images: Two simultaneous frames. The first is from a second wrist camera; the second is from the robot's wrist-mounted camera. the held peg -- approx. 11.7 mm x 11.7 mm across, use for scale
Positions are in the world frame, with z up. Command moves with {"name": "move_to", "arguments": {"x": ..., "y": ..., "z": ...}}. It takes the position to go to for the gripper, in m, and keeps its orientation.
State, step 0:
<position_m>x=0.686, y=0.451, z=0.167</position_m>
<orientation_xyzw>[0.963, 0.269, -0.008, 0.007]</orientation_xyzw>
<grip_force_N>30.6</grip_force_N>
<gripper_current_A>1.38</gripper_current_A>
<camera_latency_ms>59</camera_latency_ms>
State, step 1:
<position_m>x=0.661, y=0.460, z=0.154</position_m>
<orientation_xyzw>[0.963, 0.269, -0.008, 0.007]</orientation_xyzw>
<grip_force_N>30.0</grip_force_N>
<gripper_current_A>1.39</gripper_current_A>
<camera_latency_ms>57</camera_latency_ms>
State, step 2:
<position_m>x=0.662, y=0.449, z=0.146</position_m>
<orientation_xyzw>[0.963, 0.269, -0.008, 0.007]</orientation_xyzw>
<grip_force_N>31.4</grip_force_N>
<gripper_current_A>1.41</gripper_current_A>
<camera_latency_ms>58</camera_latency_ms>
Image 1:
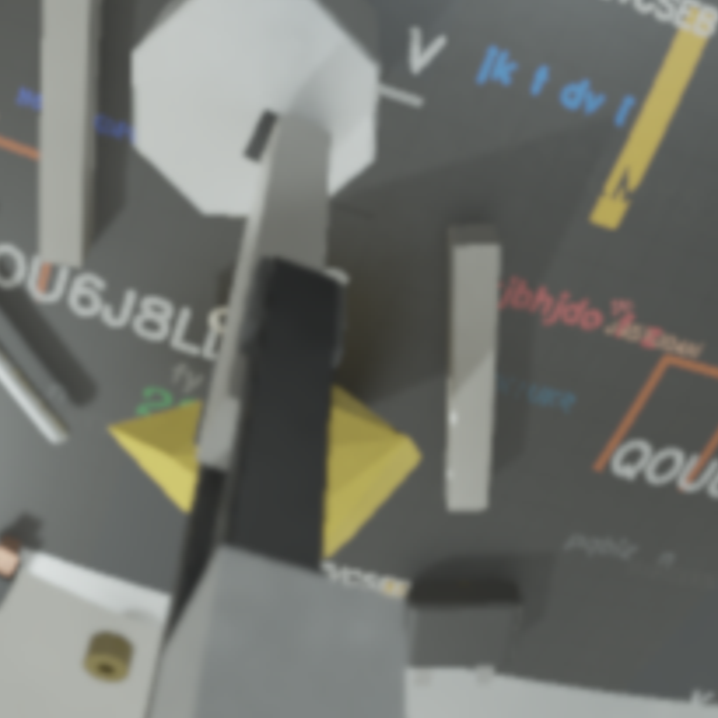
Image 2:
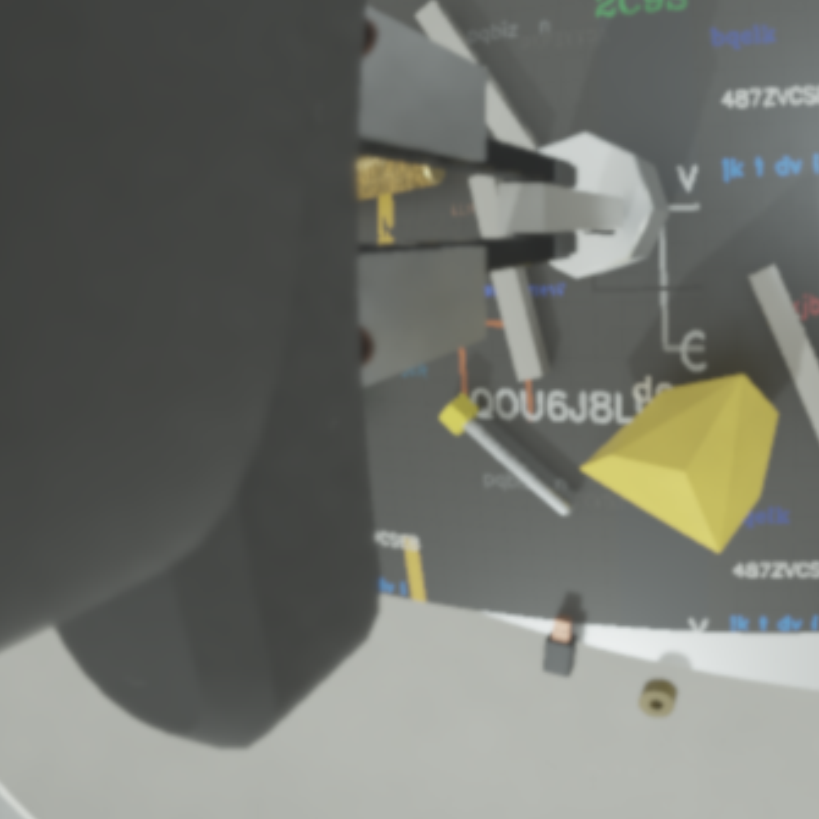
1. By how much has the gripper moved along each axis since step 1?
x=0.001, y=-0.011, z=-0.008
